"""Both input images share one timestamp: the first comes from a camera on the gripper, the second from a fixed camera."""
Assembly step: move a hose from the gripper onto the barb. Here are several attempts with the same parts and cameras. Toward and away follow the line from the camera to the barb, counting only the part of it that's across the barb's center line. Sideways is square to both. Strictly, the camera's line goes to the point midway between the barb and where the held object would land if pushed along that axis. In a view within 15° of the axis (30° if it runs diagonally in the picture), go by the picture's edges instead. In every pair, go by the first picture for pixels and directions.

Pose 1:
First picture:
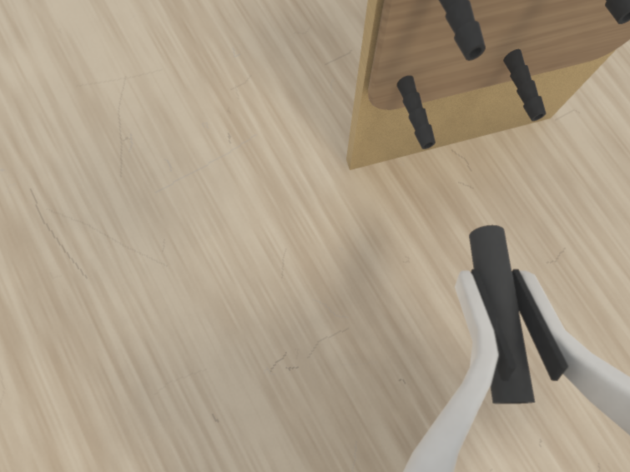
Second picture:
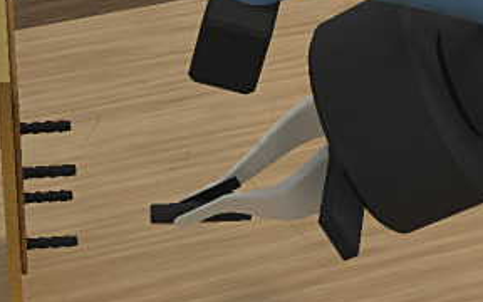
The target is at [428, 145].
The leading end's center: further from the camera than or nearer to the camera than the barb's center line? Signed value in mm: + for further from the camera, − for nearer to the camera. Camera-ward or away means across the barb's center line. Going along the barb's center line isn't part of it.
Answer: -7.8

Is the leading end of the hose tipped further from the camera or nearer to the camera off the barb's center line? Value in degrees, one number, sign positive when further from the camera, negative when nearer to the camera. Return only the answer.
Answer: +16

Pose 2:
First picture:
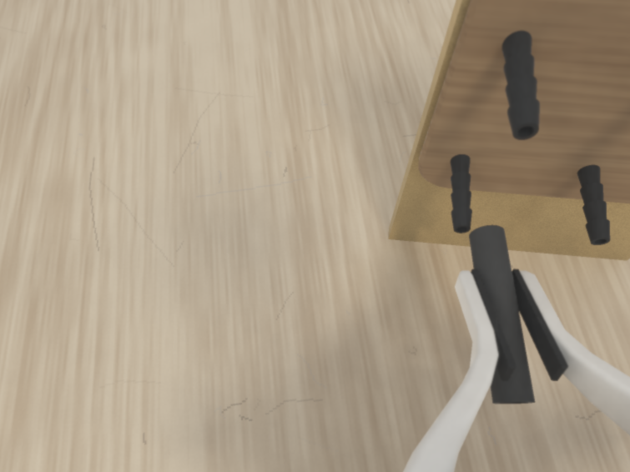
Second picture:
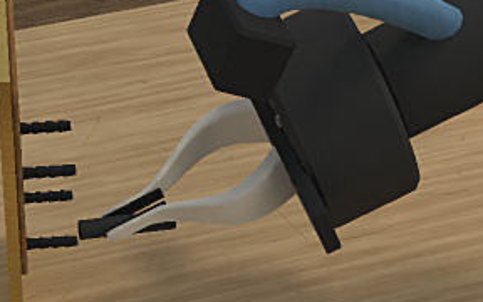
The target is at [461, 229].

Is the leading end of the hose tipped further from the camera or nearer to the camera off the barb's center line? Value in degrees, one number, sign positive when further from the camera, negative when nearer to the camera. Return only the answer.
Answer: -2

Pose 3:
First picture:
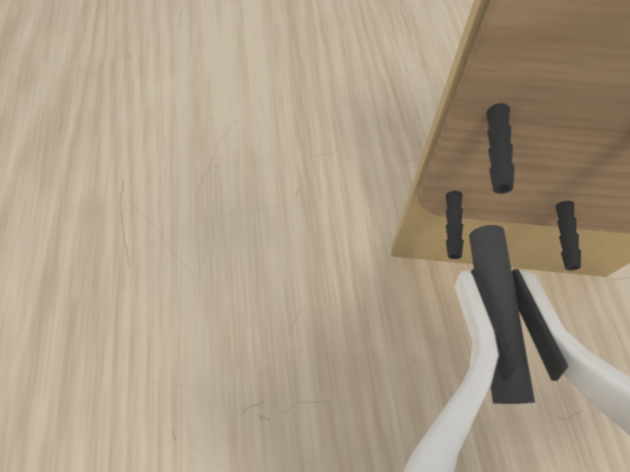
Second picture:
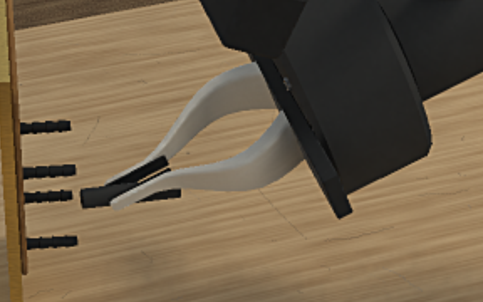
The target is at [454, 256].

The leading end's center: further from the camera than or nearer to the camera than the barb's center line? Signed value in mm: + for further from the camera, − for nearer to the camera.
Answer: -17.2

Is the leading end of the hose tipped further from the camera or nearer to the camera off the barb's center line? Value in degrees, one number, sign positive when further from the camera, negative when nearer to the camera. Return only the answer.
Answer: -3

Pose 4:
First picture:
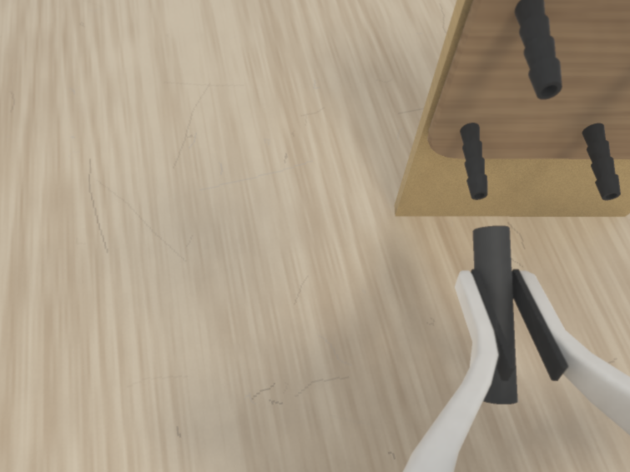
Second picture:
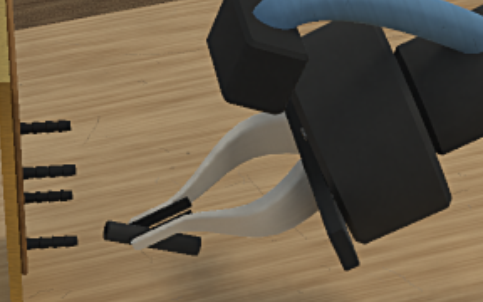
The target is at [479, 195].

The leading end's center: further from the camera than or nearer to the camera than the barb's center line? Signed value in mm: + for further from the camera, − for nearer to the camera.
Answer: -4.3

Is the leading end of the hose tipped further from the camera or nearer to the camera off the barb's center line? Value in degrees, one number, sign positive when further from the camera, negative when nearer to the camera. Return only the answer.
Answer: -17
